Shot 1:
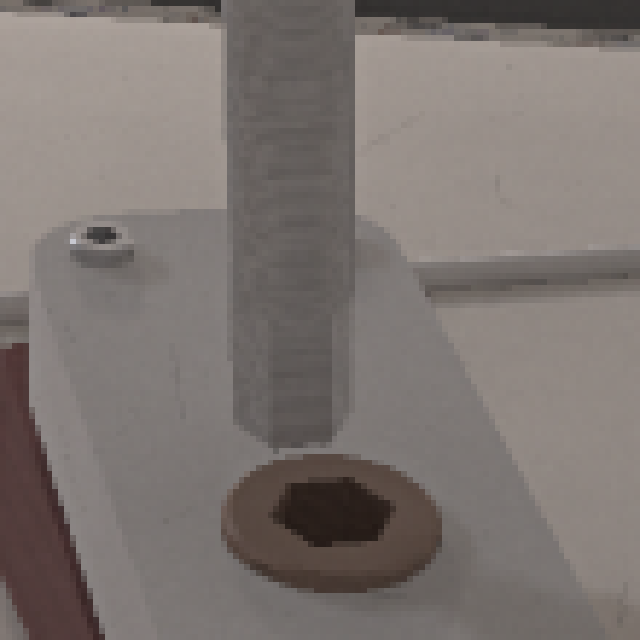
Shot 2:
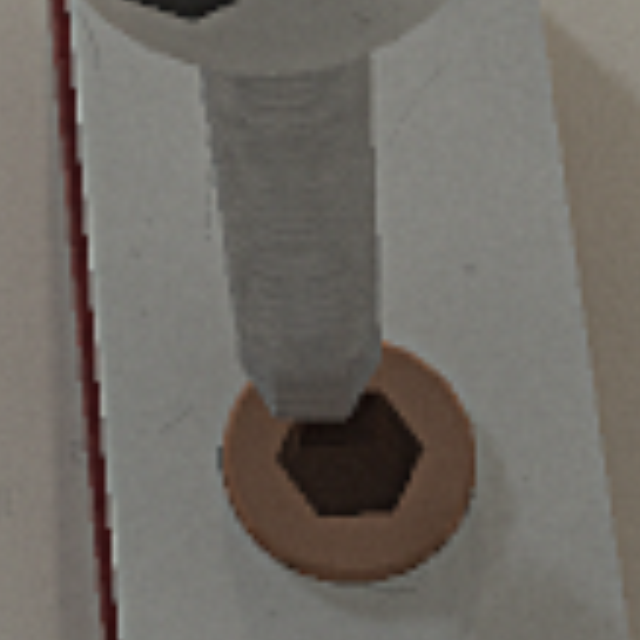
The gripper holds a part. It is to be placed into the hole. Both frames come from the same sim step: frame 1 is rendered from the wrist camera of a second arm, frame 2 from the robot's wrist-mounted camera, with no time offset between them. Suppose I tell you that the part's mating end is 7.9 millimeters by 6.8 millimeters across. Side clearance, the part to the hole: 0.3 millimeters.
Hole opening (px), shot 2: (350, 453)
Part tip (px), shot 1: (292, 421)
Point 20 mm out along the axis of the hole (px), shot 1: (355, 248)
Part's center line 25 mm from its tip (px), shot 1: (289, 86)
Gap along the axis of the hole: 5 mm
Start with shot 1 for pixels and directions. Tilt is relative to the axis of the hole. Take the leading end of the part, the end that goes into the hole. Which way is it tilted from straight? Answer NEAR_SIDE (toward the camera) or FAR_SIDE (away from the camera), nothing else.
FAR_SIDE
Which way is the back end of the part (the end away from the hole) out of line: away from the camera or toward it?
Toward it
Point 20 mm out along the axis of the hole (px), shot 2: (372, 327)
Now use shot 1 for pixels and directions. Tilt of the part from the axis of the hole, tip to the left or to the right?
Right
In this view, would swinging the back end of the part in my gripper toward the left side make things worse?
Yes
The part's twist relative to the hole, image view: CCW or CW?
CW
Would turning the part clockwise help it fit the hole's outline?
No.
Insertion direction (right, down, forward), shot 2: [0.00, 0.45, 0.89]
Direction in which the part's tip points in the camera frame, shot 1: [-0.06, 0.83, 0.56]
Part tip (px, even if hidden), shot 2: (310, 363)
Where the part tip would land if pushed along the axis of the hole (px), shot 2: (306, 393)
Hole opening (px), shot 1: (332, 511)
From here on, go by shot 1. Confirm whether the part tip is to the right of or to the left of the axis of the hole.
Left
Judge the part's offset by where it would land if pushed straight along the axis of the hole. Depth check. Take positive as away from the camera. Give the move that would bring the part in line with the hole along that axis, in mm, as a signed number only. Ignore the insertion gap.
-3
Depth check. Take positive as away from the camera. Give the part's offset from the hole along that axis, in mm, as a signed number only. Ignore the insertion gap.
+3
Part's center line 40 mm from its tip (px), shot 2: (286, 80)
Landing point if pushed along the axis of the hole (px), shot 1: (288, 482)
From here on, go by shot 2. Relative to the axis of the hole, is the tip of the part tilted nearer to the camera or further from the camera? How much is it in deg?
Further, 2°
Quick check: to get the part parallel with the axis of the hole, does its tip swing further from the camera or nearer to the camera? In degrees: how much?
Nearer, 2°
